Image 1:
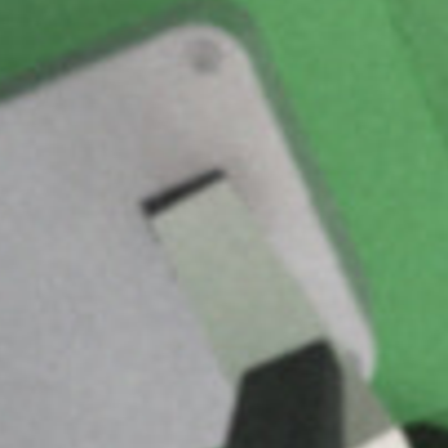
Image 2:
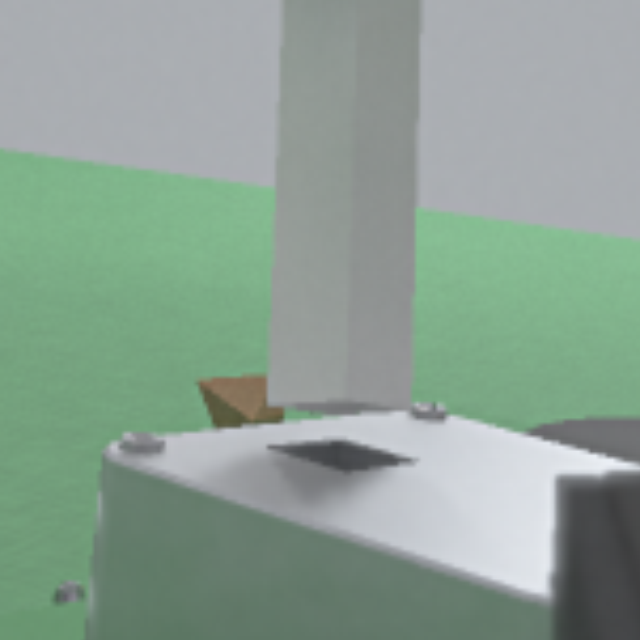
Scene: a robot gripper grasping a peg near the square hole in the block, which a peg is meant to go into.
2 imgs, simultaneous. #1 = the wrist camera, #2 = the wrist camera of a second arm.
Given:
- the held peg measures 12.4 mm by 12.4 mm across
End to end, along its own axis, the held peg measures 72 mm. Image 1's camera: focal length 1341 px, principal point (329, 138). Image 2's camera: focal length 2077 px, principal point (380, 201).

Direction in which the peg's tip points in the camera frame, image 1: [-0.30, -0.30, 0.91]
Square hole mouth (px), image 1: (198, 224)
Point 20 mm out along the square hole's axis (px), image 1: (184, 272)
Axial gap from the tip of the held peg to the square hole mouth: 5.3 mm
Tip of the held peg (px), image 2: (339, 408)
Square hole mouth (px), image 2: (342, 454)
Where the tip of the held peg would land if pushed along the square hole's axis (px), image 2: (334, 451)
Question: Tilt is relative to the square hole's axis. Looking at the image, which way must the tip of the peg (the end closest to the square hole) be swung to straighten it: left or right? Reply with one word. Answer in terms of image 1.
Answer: right
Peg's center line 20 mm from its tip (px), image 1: (238, 290)
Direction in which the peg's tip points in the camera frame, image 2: [-0.03, 0.98, -0.21]
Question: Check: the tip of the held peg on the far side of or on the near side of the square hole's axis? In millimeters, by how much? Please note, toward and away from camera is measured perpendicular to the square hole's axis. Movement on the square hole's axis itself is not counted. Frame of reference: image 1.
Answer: 0.8 mm to the near side
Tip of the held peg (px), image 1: (205, 234)
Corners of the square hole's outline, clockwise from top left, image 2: (265, 447), (339, 438), (418, 461), (346, 471)
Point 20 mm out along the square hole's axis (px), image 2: (360, 291)
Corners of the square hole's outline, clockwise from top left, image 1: (139, 202), (221, 168), (257, 247), (177, 279)
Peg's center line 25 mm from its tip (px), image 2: (345, 206)
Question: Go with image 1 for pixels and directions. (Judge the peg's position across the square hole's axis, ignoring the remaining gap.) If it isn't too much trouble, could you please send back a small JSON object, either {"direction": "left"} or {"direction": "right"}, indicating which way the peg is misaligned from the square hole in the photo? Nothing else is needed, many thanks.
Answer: {"direction": "right"}
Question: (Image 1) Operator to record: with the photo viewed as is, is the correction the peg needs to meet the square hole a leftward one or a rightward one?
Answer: Leftward
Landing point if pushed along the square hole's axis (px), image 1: (209, 222)
